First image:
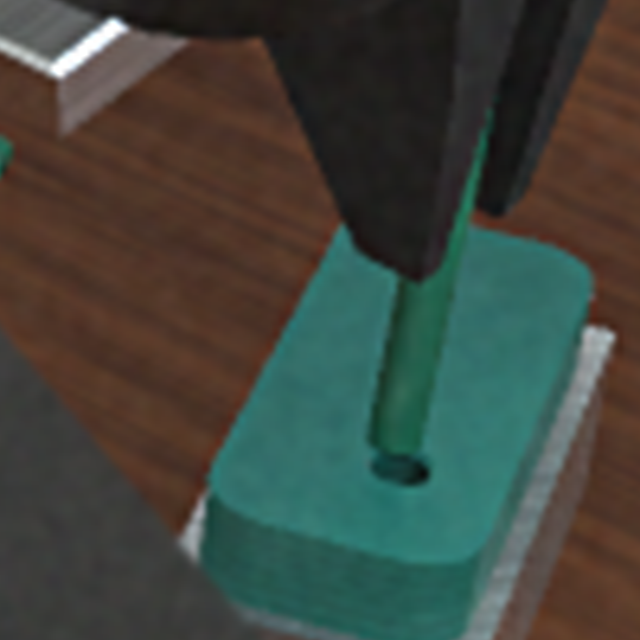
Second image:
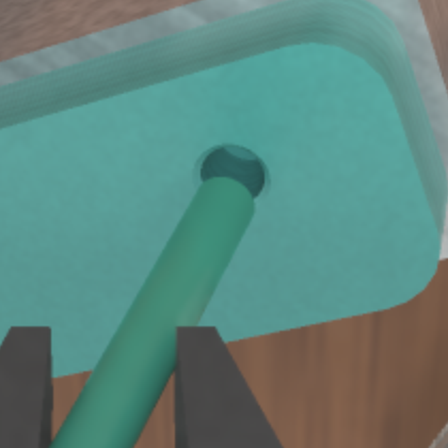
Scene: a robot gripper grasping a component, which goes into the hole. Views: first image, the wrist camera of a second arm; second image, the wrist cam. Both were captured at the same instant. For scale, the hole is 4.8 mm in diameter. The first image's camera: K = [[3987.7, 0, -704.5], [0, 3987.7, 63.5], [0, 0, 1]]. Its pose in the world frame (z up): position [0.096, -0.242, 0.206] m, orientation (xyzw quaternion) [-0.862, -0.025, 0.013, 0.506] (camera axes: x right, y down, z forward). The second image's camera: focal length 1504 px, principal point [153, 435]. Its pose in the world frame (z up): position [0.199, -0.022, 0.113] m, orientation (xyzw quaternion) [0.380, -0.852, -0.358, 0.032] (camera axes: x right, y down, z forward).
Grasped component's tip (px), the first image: [392, 447]
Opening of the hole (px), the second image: [231, 179]

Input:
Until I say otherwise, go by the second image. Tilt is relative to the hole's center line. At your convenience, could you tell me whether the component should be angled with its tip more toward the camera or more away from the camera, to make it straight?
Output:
Away

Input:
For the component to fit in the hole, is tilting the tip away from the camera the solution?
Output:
Yes
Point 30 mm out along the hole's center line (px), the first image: [453, 147]

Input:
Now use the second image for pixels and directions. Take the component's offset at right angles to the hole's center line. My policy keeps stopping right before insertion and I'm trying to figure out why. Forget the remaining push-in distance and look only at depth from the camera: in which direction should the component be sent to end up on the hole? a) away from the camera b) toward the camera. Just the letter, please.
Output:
b
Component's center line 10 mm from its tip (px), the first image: [415, 339]
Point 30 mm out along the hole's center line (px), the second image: [137, 444]
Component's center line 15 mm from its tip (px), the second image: [161, 319]

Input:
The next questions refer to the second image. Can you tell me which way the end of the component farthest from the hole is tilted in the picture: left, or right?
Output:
Left

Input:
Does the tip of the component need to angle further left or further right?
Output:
Further left
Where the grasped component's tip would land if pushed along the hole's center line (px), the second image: [230, 190]
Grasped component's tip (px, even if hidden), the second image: [227, 199]
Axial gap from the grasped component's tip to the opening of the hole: 0.12 cm
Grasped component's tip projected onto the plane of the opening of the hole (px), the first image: [390, 459]
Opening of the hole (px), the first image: [400, 465]

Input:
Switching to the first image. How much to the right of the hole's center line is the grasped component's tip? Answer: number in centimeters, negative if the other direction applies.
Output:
-0.08
